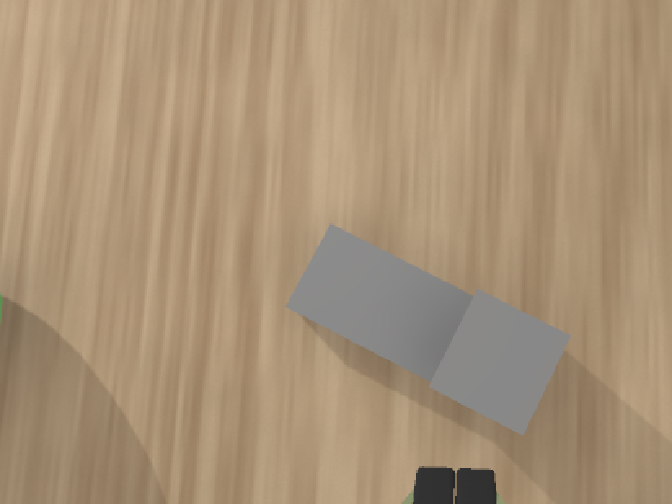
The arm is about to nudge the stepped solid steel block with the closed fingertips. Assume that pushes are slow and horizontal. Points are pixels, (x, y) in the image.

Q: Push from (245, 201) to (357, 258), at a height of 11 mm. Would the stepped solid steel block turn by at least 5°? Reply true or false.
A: false
